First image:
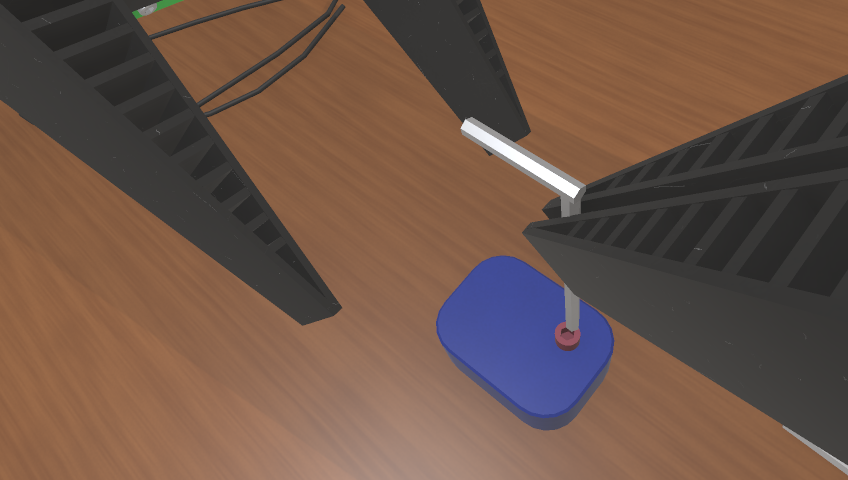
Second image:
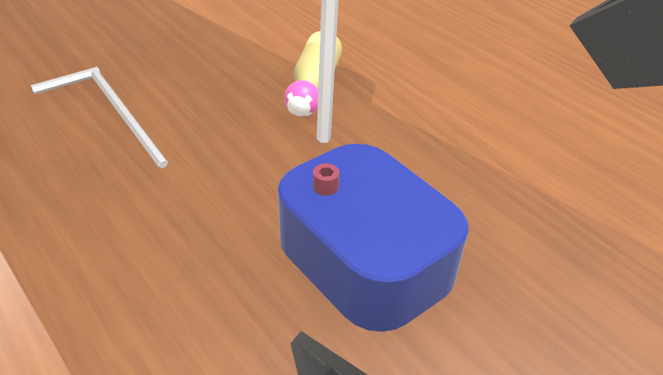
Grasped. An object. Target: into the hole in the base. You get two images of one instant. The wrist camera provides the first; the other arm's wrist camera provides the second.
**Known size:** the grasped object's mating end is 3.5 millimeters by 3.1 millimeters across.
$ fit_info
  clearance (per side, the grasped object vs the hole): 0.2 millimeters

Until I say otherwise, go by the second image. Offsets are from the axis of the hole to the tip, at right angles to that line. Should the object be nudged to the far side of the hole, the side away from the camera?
No
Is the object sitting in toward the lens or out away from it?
out
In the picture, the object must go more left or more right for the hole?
More right
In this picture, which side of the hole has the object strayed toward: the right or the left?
It has strayed toward the left.
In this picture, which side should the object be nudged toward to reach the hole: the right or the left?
It should be nudged toward the right.
